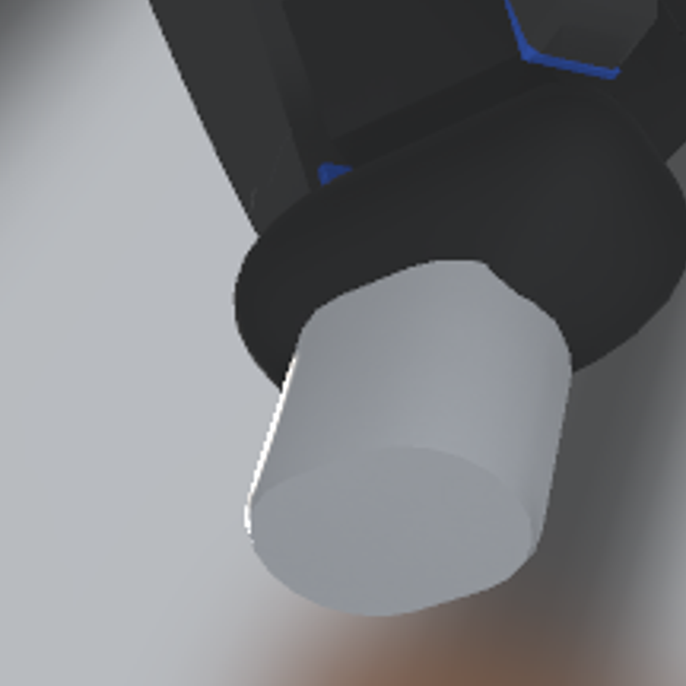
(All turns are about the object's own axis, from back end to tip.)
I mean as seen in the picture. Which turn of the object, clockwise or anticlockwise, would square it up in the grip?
Anticlockwise
